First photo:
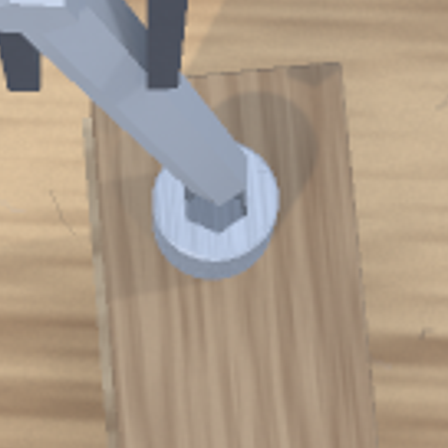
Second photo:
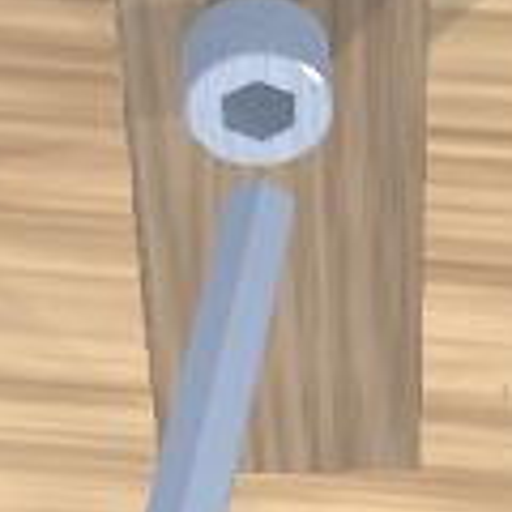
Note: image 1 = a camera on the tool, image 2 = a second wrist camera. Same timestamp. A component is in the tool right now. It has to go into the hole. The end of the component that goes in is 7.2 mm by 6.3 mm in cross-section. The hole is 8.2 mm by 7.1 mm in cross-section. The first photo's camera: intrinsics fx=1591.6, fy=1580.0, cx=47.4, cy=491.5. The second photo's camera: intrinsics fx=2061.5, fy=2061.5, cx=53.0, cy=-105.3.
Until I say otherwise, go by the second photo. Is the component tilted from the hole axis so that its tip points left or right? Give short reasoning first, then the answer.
Tip at (262, 200)
30 mm back along its center line: (197, 467)
If it were straight, that would be at (273, 453)
The difference has a component of 76.5 px left
At about 11.94 px/mm, that's 76.5 / 11.94 = 6.4 mm
Its back end leans asin(6.4 / 30) = 12° that way, so its tip points right
=> Right
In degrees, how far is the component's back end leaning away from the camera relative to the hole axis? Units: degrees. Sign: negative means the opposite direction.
+5
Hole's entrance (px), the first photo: (215, 198)
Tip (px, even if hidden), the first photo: (219, 174)
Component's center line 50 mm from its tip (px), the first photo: (111, 58)
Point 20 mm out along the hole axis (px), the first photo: (221, 144)
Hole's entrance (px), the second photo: (258, 112)
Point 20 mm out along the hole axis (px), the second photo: (264, 258)
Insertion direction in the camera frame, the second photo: [0.05, -0.58, 0.81]
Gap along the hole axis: 11.8 mm
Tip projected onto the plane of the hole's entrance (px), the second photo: (258, 118)
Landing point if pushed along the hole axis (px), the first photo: (215, 204)
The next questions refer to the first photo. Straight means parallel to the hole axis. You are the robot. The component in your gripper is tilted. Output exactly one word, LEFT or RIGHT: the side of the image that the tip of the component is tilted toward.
RIGHT
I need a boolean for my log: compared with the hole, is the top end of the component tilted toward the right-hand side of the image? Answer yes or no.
no
